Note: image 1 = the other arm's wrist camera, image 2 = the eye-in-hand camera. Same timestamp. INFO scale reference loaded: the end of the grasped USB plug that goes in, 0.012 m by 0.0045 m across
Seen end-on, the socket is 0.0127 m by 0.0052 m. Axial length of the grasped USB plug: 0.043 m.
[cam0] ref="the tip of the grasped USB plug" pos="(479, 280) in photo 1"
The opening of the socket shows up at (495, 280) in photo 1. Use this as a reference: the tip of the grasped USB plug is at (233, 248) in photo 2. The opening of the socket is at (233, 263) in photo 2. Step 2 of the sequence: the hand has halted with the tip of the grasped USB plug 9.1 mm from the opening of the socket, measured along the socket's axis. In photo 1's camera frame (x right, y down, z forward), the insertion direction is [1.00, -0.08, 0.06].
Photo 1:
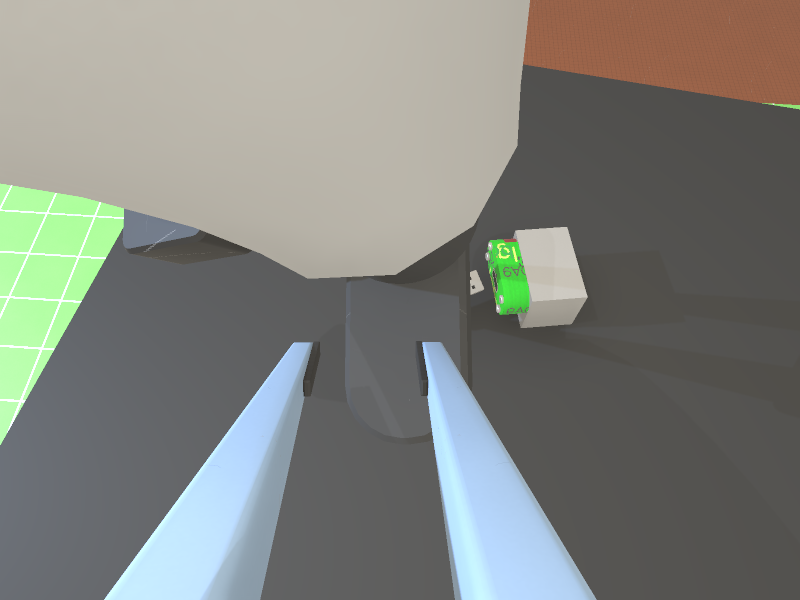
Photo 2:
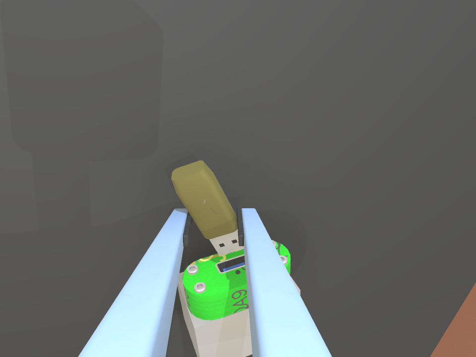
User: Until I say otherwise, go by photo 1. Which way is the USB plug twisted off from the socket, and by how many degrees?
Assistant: Clockwise, 20°

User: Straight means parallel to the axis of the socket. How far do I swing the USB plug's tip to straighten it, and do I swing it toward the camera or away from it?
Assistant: 10°, toward the camera

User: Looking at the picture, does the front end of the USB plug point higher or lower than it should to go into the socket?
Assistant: higher

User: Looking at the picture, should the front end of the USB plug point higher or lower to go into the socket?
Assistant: lower
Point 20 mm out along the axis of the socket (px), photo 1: (460, 283)
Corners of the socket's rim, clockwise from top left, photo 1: (493, 268), (497, 287), (496, 292), (492, 273)
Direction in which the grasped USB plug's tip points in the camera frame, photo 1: [0.91, -0.35, 0.21]
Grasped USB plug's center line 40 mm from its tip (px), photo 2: (190, 175)
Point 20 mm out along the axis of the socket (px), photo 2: (229, 226)
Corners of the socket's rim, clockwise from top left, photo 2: (216, 264), (245, 255), (249, 263), (220, 272)
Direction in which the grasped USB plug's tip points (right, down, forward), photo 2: [0.36, 0.72, 0.60]
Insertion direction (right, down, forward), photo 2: [0.07, 0.84, 0.54]
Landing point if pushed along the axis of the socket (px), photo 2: (234, 264)
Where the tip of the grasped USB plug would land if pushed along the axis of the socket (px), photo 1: (495, 279)

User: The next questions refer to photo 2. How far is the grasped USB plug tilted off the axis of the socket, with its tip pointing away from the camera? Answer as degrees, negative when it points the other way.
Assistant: +5

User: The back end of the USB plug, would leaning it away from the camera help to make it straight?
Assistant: Yes
